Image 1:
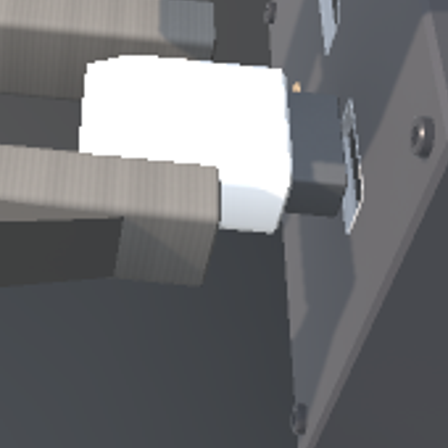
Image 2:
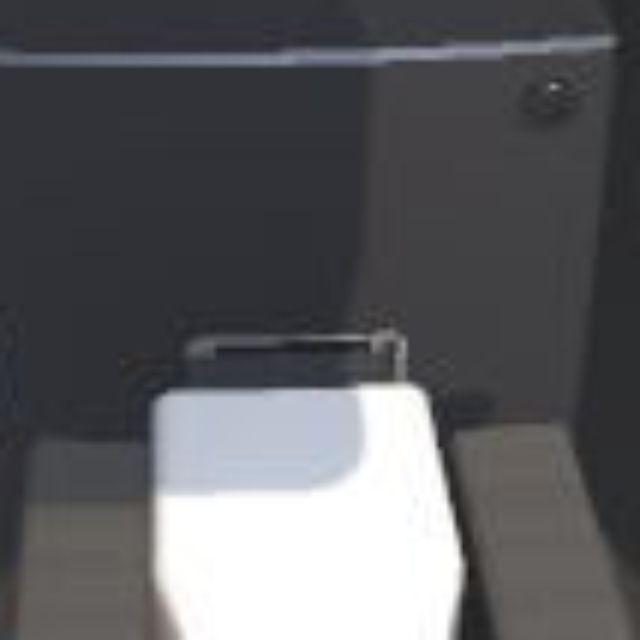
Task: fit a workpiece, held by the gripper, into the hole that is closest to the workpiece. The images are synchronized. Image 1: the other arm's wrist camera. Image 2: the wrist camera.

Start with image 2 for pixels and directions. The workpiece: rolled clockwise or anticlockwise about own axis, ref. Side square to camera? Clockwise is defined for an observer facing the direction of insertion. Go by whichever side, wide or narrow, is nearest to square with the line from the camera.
Clockwise
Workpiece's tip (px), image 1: (336, 155)
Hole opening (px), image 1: (349, 165)
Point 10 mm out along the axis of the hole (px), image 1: (276, 158)
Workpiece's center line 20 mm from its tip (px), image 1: (193, 141)
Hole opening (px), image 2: (295, 377)
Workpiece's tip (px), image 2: (282, 385)
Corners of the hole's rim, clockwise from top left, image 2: (193, 343), (400, 337), (394, 407), (192, 414)
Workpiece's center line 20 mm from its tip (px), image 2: (298, 534)
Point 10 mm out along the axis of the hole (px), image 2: (304, 447)
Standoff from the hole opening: 1.7 mm
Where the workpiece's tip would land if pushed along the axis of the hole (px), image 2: (280, 373)
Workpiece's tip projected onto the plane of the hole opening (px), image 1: (349, 156)
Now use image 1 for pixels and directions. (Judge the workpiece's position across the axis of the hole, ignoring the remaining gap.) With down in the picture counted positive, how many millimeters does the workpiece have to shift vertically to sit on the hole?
1.3 mm
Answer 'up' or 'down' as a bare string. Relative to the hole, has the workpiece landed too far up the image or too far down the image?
up
